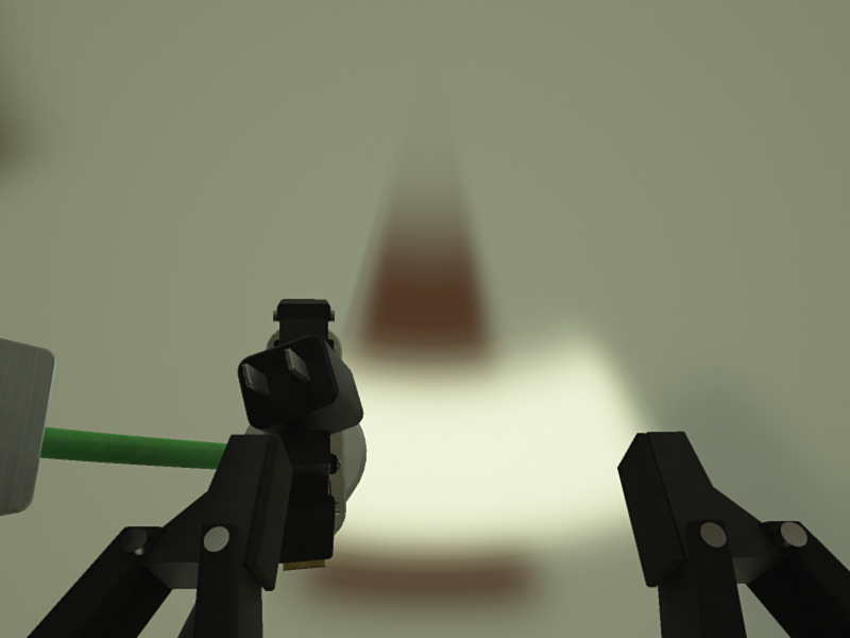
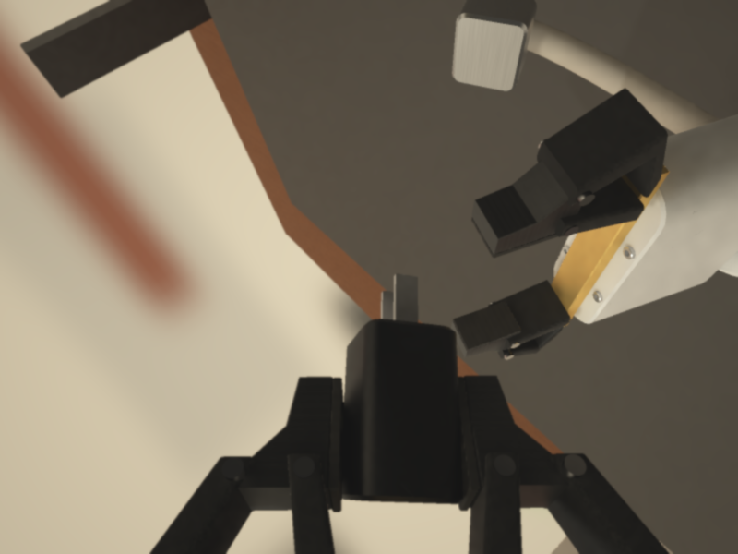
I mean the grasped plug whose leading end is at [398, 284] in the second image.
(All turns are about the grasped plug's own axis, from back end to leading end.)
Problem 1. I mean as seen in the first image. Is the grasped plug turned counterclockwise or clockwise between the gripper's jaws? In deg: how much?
Counterclockwise, 14 deg
